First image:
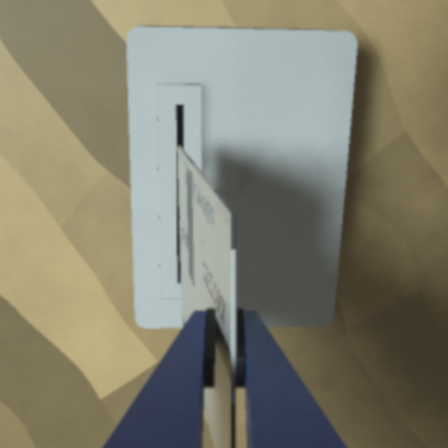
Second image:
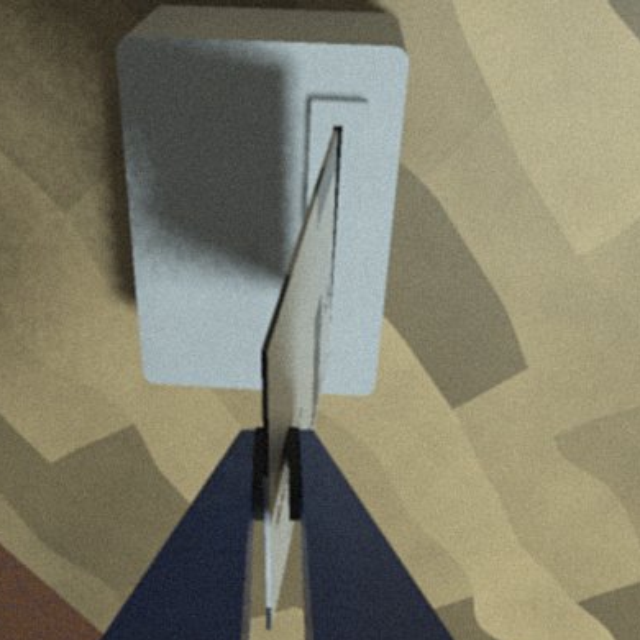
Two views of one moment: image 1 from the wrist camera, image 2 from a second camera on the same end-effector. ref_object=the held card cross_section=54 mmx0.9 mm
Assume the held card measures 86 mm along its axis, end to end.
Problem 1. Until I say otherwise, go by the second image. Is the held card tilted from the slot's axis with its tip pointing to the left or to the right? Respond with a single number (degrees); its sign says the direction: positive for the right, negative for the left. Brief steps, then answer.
Tip at [330, 252]
50 mm back along its center line: [300, 375]
If it were straight, that would be at [323, 367]
The difference has a component of 22.9 px to the left
At about 5.63 px/mm, that's 22.9 / 5.63 = 4.1 mm
Its back end leans asin(4.1 / 50) = 5° that way, so its tip points to the right
Answer: 5
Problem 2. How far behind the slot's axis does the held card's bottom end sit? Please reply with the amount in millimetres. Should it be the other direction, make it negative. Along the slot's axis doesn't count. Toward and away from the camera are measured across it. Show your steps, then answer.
The second image: tip at [330, 252], slot at [330, 238]
The first image: tip at [181, 245], slot at [180, 198]
Let g be the gap along the axis, d the offset away from the second image's camera, and s the offset to the right in the second image
s ≈ 0.1 mm
In the second image it looks 3.1 mm out along the axis: 0.38 g + 0.93 d = 3.1
In the first image it looks 12.9 mm out along the axis: 0.23 g - 0.97 d - 0.08 s = 12.9
Solving: g = 25.8 mm, d = -7.2 mm
Answer: -7.2
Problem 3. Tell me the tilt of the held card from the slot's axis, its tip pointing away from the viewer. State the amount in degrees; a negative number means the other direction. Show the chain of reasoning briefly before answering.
If it were straight, the held card would be seen about 23° from end-on
It's seen about 26° from end-on
Its back end leans 26 - 23 = 3° away from the viewer, so its tip points toward the viewer
Answer: -3
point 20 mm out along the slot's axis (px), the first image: [181, 214]
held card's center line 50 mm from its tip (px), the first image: [205, 302]
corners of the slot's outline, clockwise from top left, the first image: [176, 104], [184, 104], [184, 283], [177, 283]
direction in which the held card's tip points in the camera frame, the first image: [-0.16, -0.35, 0.92]
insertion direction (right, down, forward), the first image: [-0.08, -0.39, 0.92]
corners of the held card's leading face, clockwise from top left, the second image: [332, 137], [337, 137], [328, 350], [325, 350]
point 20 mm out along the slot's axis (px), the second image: [328, 271]
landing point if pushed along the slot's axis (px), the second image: [333, 210]
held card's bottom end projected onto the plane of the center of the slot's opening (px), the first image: [179, 221]
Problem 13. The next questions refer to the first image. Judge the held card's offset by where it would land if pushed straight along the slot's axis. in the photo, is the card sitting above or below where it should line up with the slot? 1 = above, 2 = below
2
